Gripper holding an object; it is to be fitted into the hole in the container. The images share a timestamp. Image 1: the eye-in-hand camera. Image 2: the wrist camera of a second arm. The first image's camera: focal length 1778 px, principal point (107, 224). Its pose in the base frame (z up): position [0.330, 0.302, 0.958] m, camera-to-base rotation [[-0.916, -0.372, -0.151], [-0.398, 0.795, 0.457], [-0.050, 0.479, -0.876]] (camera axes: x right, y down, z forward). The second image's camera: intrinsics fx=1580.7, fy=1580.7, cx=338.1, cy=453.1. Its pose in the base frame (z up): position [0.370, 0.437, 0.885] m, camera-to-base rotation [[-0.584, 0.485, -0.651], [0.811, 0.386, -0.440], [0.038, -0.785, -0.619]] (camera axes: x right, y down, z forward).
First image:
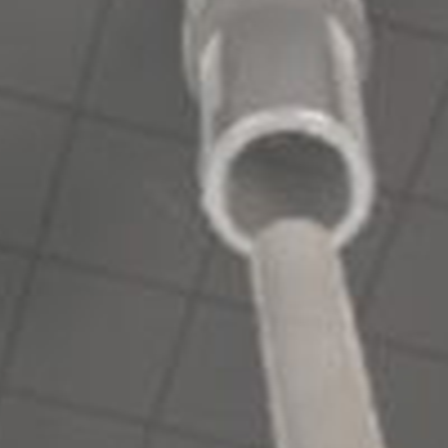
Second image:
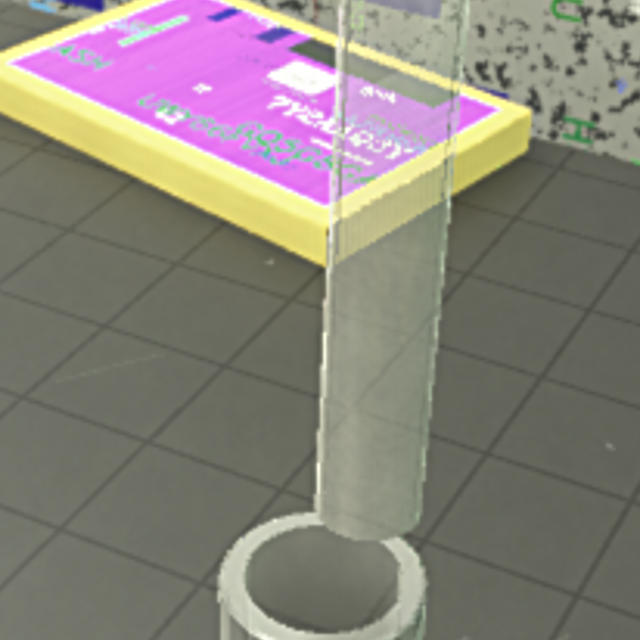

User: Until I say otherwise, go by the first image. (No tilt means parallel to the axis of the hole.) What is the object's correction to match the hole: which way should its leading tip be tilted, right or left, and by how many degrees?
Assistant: Right, 3 degrees
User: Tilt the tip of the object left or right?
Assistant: Right
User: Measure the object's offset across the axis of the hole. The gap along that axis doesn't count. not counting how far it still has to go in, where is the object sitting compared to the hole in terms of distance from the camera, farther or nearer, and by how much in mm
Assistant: farther, 3.5 mm
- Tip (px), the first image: (293, 257)
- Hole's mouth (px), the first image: (287, 190)
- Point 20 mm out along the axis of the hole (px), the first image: (295, 285)
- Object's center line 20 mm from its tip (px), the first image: (313, 362)
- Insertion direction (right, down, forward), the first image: [0.05, -0.48, 0.88]
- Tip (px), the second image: (368, 508)
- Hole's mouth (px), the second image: (324, 577)
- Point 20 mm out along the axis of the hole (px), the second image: (332, 394)
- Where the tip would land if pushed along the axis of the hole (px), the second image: (363, 580)
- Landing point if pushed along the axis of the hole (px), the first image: (290, 218)
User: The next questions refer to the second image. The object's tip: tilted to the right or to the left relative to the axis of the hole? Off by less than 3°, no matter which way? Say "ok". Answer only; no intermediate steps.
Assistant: ok
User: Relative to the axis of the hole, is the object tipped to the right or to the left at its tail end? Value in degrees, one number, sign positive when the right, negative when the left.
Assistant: 0
